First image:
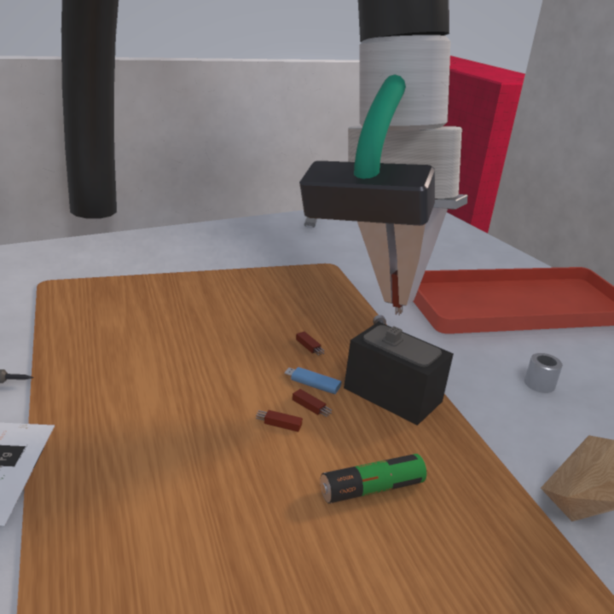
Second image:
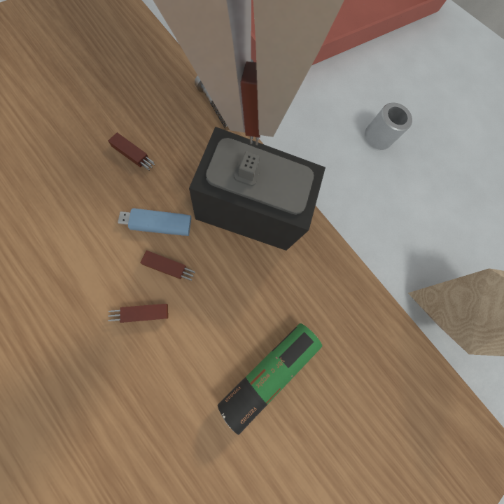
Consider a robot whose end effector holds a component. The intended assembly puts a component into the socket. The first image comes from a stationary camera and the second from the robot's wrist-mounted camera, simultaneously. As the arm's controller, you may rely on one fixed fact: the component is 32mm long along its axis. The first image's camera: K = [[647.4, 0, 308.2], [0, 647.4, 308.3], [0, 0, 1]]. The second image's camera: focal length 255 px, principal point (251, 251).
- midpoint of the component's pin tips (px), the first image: (399, 313)
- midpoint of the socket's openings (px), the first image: (394, 330)
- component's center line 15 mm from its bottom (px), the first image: (398, 294)
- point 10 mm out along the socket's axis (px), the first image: (396, 318)
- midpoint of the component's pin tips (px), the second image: (255, 138)
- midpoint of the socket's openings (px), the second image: (249, 161)
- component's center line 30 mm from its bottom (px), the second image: (252, 77)
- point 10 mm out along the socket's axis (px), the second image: (252, 149)
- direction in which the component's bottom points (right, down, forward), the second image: [0.04, 0.24, 0.97]
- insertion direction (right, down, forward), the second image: [-0.14, 0.24, 0.96]
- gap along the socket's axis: 12.4 mm
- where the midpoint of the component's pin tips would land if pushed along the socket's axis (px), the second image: (251, 155)
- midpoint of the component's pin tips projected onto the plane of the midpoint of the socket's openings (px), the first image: (396, 328)
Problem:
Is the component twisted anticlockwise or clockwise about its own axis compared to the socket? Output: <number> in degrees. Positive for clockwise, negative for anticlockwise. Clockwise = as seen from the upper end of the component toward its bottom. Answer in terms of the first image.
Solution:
-5
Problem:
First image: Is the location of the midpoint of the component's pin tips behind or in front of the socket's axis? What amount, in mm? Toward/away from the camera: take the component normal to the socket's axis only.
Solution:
behind, 3.3 mm
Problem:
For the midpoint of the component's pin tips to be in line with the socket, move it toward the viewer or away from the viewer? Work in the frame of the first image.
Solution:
toward
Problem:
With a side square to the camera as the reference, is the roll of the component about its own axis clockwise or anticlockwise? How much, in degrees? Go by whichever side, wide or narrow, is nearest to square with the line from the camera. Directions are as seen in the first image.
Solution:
Can't tell exactly from this view: somewhere between 52° clockwise and 5° anticlockwise. A closer look or another angle would help.
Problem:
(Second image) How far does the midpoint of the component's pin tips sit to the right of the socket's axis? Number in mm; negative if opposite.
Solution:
0.0
